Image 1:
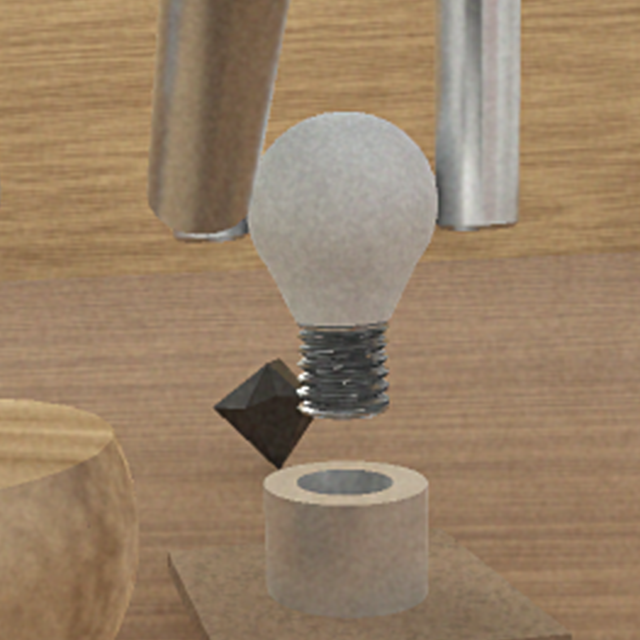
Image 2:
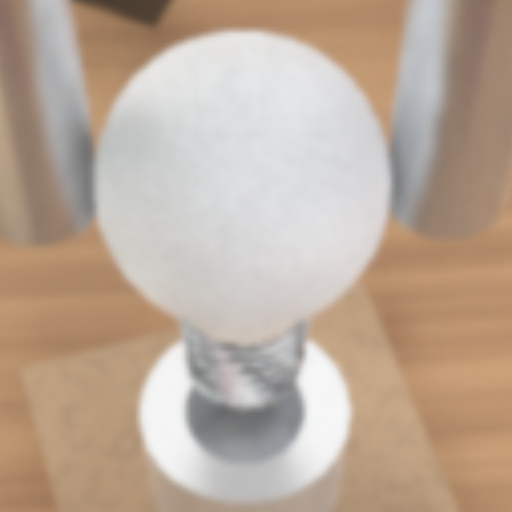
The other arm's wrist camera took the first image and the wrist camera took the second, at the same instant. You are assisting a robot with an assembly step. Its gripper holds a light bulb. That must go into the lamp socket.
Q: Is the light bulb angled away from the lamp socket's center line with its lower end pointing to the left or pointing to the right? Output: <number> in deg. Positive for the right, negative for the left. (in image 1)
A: 0
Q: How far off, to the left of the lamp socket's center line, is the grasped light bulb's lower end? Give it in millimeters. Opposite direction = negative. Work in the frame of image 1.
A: -0.1
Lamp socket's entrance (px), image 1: x=344, y=481
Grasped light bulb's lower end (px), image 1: x=343, y=410
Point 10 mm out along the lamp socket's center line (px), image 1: x=343, y=418
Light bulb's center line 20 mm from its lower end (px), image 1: x=341, y=279
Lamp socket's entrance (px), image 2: x=244, y=409
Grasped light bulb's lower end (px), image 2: x=244, y=358
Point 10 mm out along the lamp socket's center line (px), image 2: x=244, y=365
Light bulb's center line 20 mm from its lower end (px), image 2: x=243, y=252
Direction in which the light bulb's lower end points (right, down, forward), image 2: [0.00, 0.49, 0.87]
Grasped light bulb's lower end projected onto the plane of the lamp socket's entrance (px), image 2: x=245, y=407
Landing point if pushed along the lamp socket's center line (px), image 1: x=345, y=481
